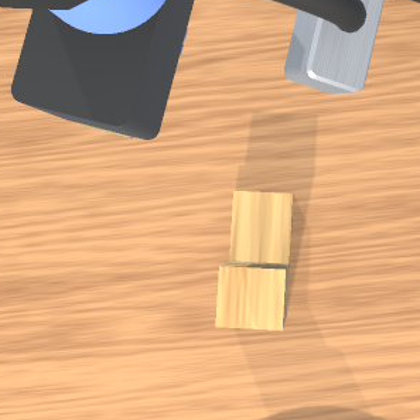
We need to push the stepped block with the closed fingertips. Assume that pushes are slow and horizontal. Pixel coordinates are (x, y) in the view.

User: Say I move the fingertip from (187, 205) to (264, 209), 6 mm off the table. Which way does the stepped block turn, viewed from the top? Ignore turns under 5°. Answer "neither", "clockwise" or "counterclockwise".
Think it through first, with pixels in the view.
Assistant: In the view, it goes mostly right.
The center of mass is at (256, 279). Projected to the push's height, it's at (259, 276).
The push's line passes above the center of mass.
Pushing right, above the center of mass, turns it clockwise.
Answer: clockwise
